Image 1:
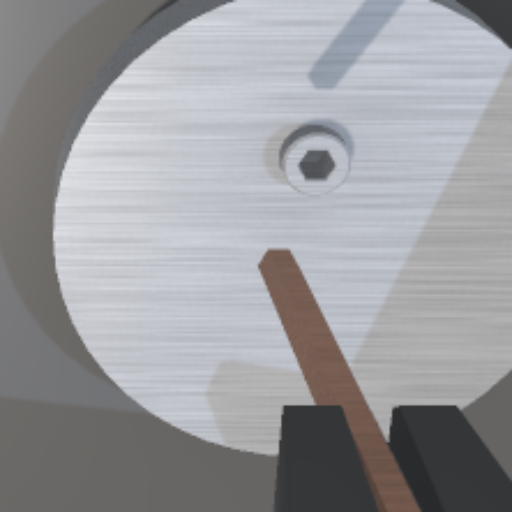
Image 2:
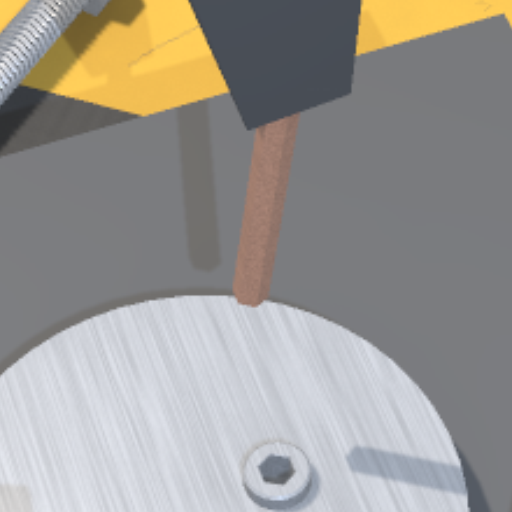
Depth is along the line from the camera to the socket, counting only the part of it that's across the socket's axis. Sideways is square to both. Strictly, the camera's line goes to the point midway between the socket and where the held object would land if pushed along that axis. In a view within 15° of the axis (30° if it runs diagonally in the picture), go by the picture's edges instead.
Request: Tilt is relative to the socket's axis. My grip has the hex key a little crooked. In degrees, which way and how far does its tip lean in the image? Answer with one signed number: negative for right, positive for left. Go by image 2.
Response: 8.4°
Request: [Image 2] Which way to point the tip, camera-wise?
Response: Away from the camera.
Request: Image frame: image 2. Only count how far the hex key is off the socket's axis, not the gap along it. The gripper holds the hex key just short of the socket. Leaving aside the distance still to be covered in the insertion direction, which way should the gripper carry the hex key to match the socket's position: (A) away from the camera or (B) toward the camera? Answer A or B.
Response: B
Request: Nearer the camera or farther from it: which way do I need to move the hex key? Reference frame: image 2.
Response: Nearer the camera.
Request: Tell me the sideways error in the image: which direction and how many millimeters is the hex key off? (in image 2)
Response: Left, 1.9 mm
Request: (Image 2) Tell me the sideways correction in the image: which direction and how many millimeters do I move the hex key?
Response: Right, 1.9 mm
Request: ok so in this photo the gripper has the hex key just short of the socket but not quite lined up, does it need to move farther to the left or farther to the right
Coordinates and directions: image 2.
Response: farther to the right
